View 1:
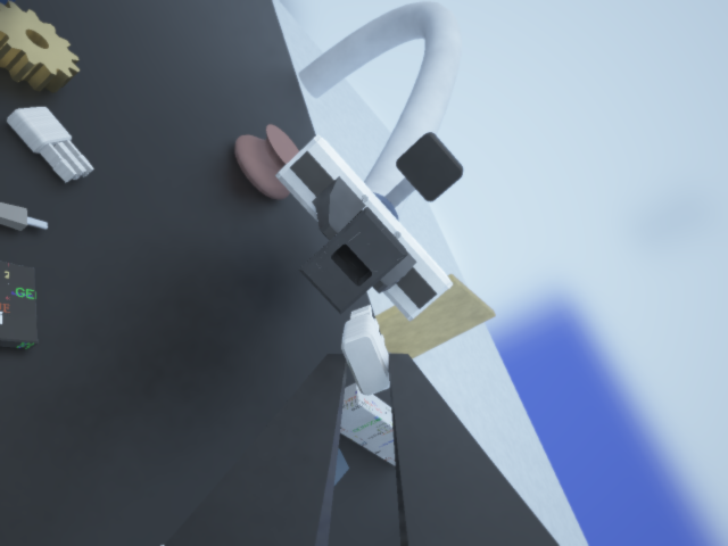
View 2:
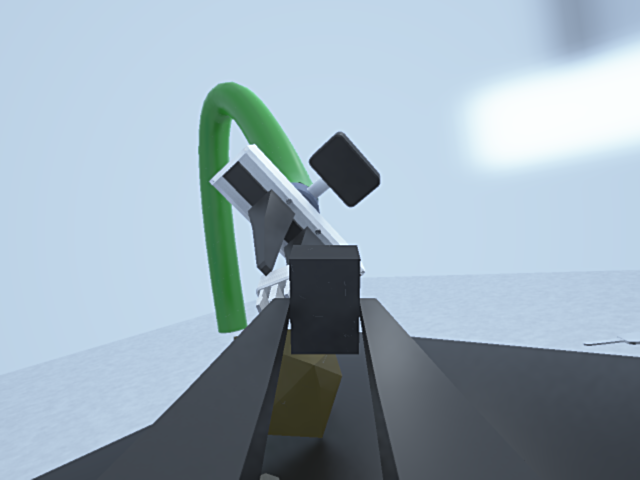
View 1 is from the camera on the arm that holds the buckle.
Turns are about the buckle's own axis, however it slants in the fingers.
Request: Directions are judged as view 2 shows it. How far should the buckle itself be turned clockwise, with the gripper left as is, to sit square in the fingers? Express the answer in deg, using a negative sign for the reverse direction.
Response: -21

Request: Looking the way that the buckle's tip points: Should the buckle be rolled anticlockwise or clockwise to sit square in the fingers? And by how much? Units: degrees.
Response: 21 degrees clockwise

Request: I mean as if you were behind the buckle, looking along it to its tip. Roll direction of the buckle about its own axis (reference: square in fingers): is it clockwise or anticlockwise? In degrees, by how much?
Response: 21 degrees anticlockwise

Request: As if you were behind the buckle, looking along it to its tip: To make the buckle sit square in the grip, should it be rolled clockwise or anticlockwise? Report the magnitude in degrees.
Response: 21 degrees clockwise
